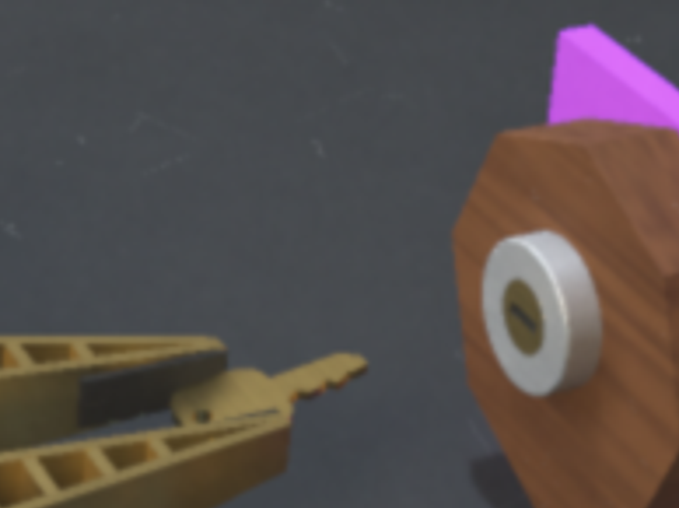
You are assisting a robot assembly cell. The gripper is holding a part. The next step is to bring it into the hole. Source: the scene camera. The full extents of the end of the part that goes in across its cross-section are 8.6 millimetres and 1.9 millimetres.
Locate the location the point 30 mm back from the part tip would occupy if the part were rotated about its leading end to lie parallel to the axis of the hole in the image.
[220, 396]
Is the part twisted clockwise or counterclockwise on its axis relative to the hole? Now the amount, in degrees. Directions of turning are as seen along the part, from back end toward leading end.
Hard to tell from this view: probably between 22° clockwise and 13° counterclockwise. I'd look again from closer, or from another side.
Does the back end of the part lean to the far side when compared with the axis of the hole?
Yes
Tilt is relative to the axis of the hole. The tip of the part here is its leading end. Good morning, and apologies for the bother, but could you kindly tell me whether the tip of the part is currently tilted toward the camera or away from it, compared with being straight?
Toward
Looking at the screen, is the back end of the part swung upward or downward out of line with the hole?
downward
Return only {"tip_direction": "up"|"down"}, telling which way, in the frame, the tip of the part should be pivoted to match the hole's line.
{"tip_direction": "down"}
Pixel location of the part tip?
[364, 364]
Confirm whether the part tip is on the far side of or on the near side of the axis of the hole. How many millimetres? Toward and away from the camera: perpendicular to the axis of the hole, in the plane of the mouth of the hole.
Far side, 11 mm
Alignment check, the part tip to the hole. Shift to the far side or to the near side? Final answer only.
Near side
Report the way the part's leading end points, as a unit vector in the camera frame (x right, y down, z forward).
[0.88, -0.24, 0.41]
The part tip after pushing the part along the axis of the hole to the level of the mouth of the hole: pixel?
[496, 334]
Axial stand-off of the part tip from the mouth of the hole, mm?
29 mm
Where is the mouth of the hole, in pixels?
[523, 317]
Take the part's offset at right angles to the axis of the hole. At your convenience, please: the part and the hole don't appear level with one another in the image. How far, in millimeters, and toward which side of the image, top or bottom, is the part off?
Toward the bottom, 2 mm
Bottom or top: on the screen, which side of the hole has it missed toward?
bottom
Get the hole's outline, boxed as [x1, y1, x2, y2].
[509, 299, 537, 335]
